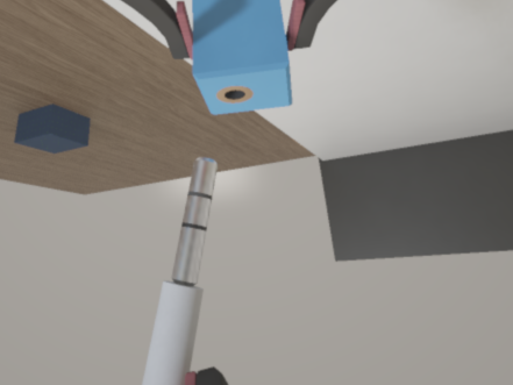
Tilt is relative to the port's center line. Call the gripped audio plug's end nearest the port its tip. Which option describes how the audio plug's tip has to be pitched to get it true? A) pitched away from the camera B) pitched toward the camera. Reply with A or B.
A

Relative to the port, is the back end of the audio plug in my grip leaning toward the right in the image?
No

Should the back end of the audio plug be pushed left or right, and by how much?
Right, 12°

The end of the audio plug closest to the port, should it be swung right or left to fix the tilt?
It should be swung left.

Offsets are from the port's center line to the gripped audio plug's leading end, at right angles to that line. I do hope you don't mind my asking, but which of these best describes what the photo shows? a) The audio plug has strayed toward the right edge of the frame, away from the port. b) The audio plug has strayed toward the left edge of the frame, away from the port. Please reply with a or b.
b

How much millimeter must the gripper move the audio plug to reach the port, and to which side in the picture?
9.2 mm to the right

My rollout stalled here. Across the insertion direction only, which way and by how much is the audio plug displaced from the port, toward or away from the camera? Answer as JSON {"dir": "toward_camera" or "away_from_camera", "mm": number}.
{"dir": "toward_camera", "mm": 17.7}
